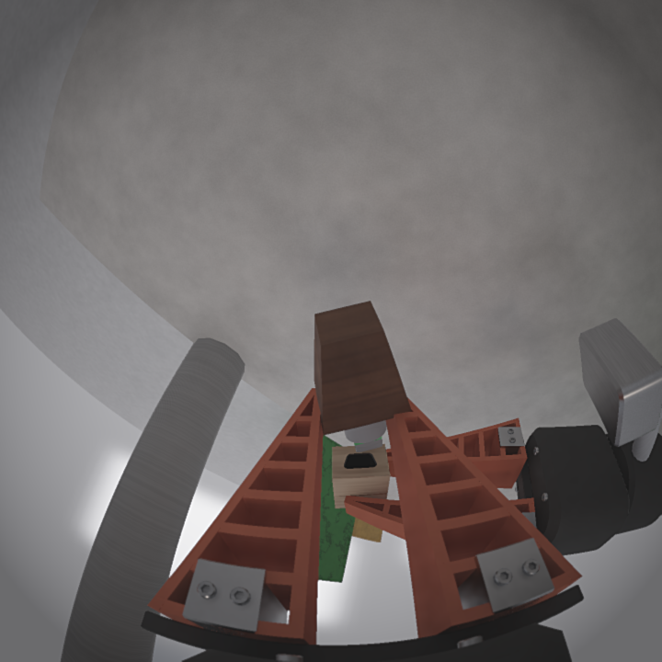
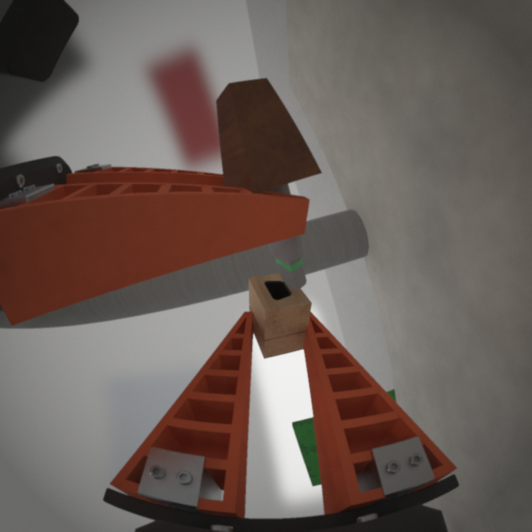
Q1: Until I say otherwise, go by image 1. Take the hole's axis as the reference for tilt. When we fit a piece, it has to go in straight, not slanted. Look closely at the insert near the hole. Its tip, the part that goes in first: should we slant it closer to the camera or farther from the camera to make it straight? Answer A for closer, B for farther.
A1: A

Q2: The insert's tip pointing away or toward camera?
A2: away

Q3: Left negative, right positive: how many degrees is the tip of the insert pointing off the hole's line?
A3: 5°

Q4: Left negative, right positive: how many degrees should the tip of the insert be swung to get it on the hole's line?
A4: -5°

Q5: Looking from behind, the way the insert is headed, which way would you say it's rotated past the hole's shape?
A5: Counterclockwise.

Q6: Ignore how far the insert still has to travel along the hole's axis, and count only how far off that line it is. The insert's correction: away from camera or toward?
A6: Toward the camera.

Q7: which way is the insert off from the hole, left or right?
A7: right
